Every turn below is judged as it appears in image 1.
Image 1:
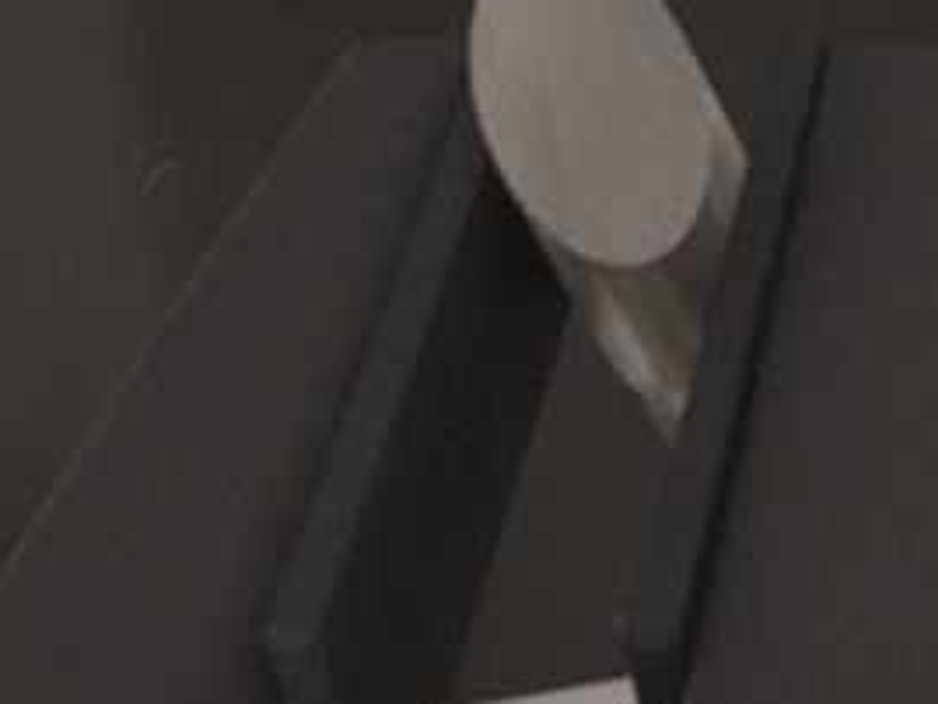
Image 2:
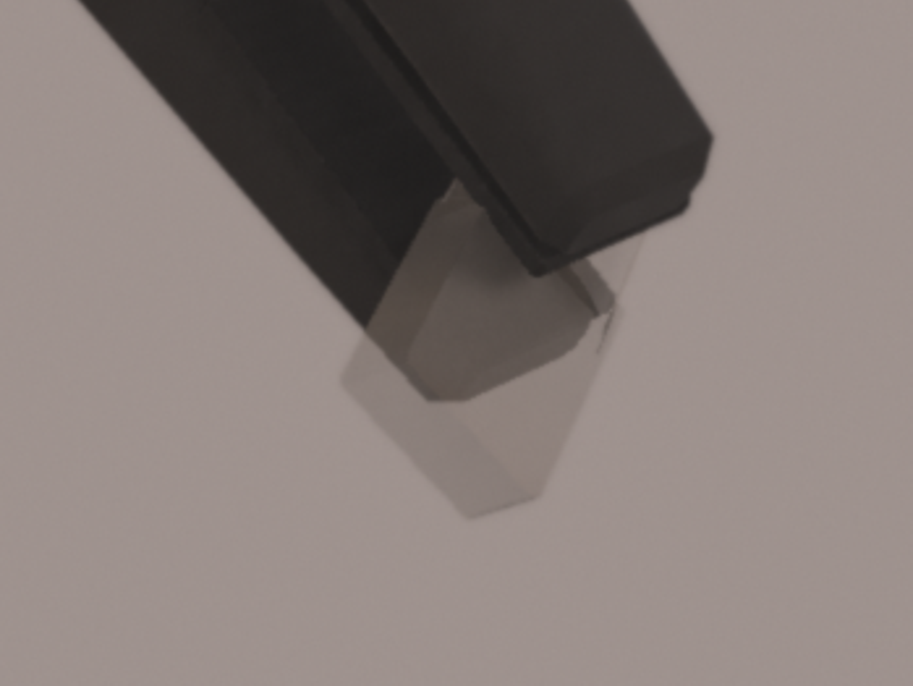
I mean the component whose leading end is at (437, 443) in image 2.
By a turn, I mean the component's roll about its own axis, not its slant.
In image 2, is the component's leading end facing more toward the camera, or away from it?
Toward
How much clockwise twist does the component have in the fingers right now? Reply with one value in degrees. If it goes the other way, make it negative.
-25
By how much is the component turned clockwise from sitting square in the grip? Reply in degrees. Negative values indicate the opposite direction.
-25
